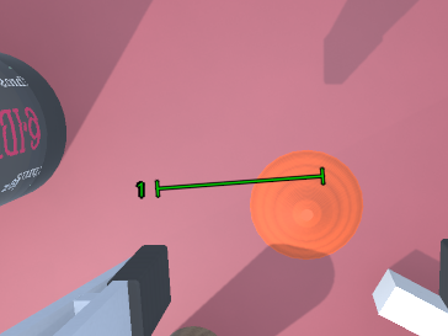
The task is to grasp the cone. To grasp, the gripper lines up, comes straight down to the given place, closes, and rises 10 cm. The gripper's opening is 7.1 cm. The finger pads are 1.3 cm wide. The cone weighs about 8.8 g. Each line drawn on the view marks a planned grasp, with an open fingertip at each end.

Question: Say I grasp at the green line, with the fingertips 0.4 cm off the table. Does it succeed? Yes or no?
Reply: No
